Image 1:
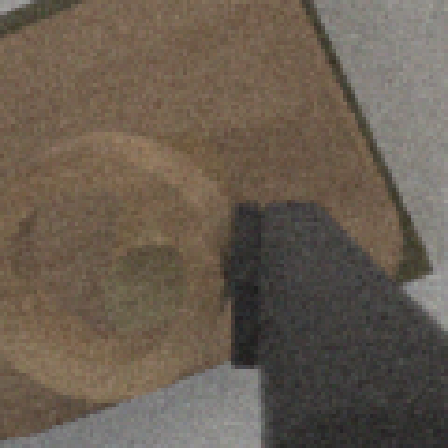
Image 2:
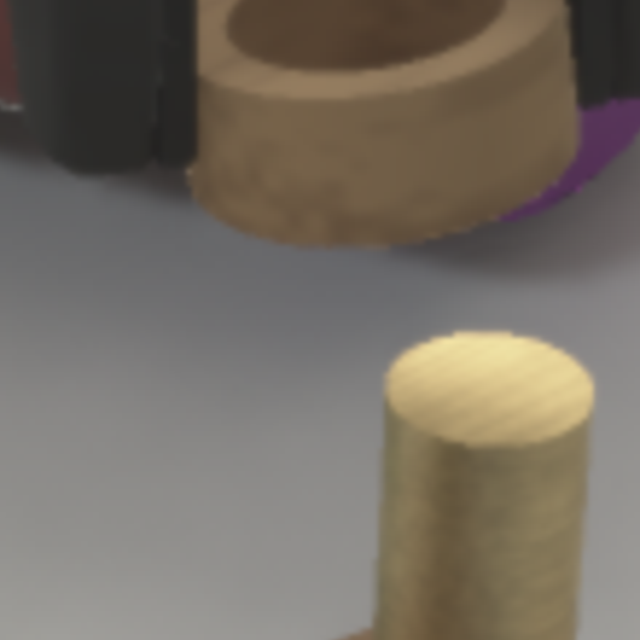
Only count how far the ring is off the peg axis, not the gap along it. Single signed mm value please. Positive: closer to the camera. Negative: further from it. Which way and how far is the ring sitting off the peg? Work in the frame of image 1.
9

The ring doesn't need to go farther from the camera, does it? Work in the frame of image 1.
Yes, it does.

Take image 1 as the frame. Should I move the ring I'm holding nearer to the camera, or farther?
I should move it farther.

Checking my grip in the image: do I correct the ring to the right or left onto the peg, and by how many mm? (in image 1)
Right, 5 mm

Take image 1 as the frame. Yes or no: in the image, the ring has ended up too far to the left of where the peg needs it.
Yes

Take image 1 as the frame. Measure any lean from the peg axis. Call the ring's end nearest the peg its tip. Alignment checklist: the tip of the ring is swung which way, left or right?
right

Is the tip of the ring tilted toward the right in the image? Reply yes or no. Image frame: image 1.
yes

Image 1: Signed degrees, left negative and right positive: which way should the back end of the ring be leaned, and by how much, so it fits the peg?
+8°

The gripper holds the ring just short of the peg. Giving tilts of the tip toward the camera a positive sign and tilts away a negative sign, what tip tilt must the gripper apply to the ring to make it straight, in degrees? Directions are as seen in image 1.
+5°
